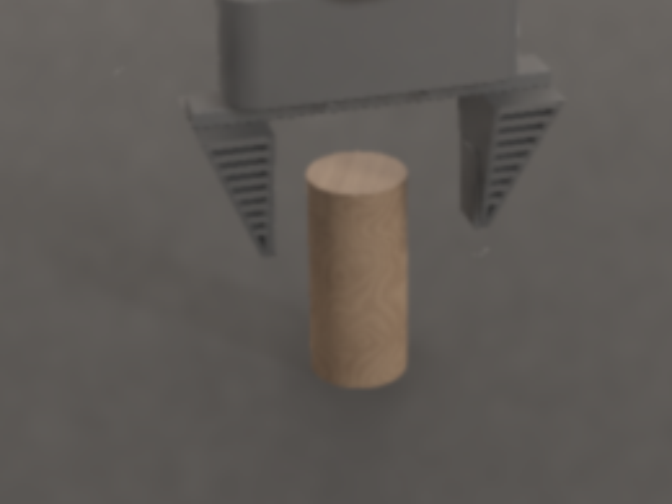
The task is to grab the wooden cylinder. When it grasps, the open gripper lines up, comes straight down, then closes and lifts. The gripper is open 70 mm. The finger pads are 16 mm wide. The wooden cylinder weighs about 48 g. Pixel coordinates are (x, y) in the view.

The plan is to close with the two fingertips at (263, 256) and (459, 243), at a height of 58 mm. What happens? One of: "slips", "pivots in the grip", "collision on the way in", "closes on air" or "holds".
holds
